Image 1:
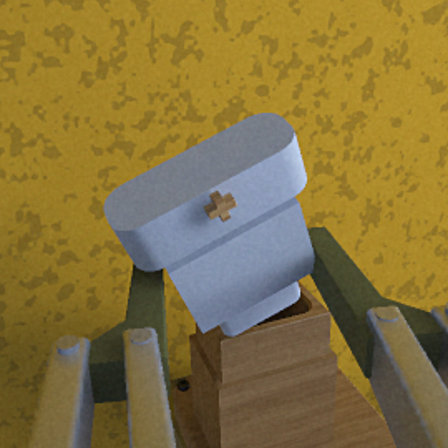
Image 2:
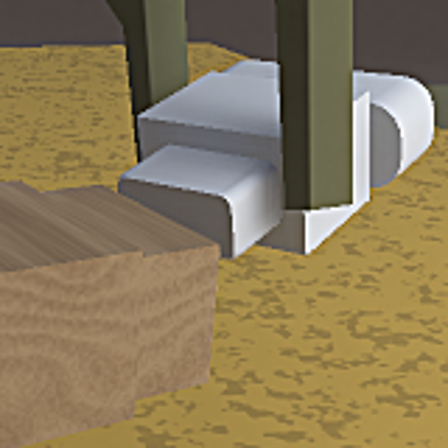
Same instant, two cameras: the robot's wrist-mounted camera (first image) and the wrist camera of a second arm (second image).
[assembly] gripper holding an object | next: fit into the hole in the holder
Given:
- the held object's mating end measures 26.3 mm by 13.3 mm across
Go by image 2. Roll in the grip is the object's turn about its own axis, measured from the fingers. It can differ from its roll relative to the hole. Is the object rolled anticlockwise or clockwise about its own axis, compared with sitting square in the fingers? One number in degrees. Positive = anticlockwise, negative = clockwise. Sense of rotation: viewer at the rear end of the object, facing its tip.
16
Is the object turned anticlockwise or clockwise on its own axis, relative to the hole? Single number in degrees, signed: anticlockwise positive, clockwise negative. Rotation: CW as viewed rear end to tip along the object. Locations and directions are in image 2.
0
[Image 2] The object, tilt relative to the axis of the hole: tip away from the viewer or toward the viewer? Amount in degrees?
16 deg toward
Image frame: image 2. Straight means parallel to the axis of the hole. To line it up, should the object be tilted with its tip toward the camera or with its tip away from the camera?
Tilt it 16° with its tip away from the camera.
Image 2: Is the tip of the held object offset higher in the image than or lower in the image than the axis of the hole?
Higher
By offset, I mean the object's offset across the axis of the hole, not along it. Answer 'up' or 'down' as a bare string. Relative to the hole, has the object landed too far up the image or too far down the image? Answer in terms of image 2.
up
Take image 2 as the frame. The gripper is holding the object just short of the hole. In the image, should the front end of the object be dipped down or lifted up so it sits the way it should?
up
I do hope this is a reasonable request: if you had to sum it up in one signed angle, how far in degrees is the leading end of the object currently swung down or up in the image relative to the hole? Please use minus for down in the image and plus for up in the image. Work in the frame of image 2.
-19°
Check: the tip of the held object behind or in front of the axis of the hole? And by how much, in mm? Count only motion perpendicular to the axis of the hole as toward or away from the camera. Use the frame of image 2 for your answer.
2 mm behind
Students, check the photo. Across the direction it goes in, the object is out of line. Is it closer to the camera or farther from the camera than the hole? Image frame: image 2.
Farther
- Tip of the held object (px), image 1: [256, 303]
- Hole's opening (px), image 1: [260, 304]
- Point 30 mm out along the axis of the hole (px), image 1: [260, 223]
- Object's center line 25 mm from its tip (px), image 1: [234, 252]
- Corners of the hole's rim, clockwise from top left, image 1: [208, 301], [289, 282], [314, 308], [227, 330]
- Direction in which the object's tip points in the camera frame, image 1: [0.33, 0.71, 0.62]
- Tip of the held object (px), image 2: [174, 218]
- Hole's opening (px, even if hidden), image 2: [154, 278]
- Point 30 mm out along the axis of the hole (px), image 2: [284, 255]
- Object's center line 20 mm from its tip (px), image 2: [232, 175]
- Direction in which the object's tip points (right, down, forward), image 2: [-0.58, 0.50, -0.64]
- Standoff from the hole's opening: 7 mm
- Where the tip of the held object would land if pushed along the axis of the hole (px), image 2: [140, 223]
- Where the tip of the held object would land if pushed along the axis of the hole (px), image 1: [256, 323]
